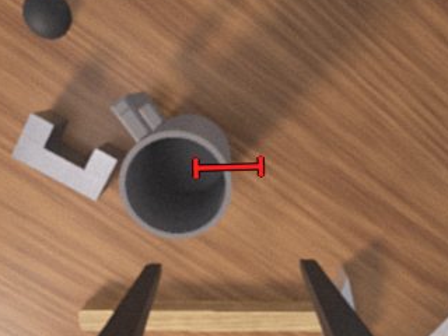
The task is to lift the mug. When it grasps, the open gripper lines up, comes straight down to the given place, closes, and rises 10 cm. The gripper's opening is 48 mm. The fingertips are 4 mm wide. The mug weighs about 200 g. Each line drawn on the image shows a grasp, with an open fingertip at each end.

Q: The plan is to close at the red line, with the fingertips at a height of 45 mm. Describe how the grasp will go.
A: It's held firmly, and lifts cleanly.
